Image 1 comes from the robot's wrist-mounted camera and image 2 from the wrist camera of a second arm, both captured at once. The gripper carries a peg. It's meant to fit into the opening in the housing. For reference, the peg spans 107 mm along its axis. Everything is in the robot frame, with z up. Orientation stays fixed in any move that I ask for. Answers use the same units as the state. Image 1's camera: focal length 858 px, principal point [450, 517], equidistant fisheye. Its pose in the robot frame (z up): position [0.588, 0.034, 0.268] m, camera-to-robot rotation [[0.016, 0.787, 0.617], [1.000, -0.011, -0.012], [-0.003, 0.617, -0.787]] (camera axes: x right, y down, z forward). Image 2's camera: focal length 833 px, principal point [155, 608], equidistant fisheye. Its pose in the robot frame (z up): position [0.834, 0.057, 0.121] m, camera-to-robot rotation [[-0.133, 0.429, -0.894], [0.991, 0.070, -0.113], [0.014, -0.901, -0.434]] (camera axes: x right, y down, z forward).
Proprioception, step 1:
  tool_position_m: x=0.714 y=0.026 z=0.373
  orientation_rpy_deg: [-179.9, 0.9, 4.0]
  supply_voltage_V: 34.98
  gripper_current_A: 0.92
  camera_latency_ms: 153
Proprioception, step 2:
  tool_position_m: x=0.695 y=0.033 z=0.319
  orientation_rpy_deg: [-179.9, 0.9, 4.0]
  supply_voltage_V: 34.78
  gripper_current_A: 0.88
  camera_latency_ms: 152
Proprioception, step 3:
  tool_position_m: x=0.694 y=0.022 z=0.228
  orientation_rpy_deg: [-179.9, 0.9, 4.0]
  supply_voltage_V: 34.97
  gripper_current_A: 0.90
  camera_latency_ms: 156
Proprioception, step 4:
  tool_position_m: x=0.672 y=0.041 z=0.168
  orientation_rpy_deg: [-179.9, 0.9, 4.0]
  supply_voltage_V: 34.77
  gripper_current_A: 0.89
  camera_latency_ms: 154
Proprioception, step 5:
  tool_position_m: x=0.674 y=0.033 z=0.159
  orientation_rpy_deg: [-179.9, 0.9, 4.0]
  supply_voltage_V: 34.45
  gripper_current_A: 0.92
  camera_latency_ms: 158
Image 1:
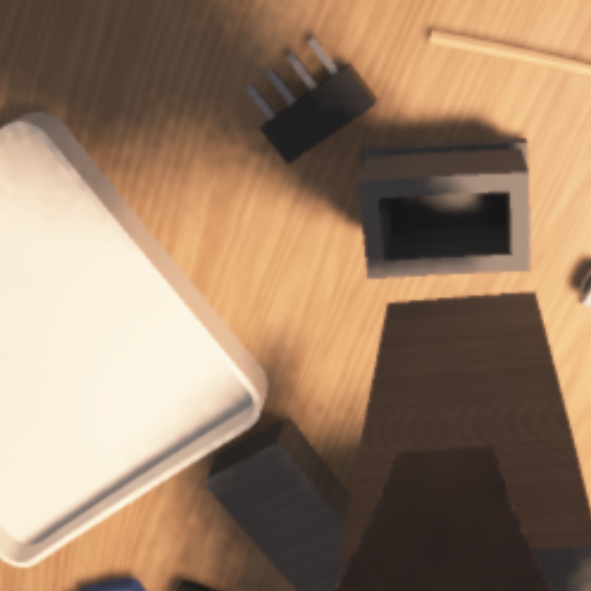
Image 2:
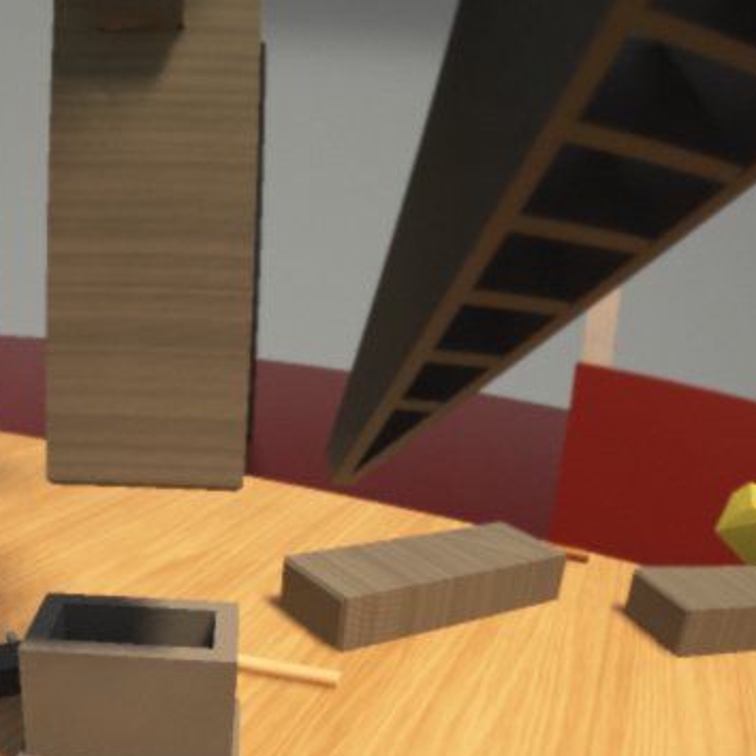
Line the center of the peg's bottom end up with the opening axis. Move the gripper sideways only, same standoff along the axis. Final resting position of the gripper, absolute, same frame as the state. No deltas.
x=0.660 y=0.028 z=0.159
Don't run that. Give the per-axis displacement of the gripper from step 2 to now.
x=-0.021 y=0.000 z=-0.160
